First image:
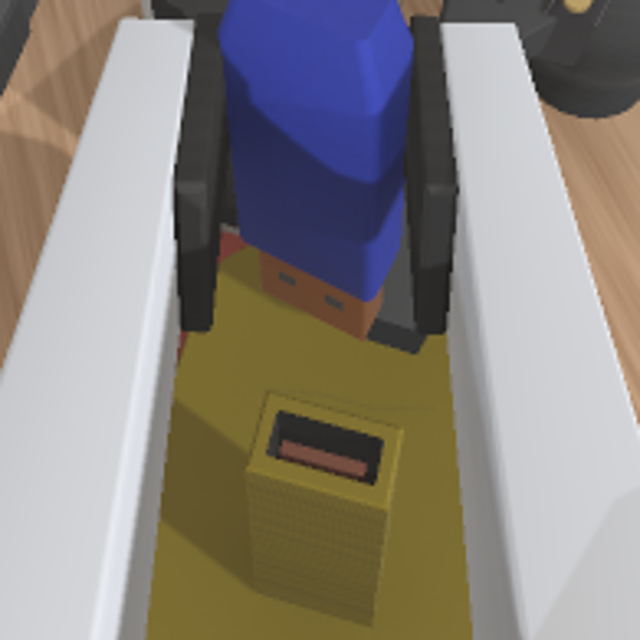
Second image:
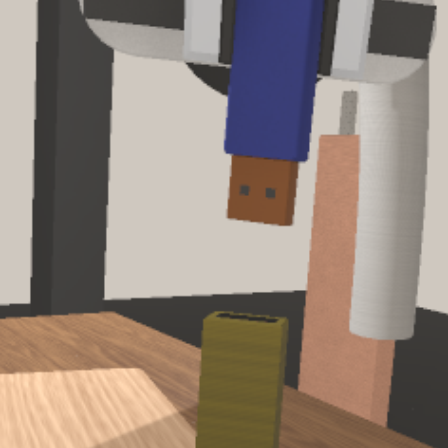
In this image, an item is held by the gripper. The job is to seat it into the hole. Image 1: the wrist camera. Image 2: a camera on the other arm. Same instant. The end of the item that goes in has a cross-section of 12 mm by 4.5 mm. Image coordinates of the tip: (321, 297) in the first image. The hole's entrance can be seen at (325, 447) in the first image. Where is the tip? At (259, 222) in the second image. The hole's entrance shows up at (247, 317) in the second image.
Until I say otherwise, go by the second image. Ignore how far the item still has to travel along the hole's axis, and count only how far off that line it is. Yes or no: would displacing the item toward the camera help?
No
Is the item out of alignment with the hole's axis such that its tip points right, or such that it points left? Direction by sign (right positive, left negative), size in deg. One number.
-1
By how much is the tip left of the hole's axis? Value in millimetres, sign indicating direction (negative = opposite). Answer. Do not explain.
-1
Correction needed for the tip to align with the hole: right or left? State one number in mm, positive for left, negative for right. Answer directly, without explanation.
1
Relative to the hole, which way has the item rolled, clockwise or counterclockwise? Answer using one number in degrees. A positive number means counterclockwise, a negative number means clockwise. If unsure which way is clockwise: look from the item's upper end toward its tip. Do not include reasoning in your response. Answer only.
-13
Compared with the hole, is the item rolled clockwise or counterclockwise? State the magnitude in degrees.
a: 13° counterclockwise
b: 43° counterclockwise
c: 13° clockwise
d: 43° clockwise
c
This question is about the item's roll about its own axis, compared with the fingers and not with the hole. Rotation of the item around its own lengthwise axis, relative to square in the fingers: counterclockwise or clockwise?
Clockwise
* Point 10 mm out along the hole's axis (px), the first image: (326, 412)
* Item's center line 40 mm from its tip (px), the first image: (316, 76)
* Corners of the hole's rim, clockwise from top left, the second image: (214, 316), (220, 312), (279, 318), (275, 323)
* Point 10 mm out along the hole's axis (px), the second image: (250, 269)
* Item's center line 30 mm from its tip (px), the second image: (275, 58)
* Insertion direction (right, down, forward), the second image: [-0.09, 0.99, 0.14]
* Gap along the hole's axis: 20 mm
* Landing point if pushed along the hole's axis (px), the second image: (252, 325)
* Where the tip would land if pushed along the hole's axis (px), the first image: (319, 374)
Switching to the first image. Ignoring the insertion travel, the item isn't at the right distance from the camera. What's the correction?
Bring it closer to the camera.
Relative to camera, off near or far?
Far
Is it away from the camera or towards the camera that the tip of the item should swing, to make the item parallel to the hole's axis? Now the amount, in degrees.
Away, 1°
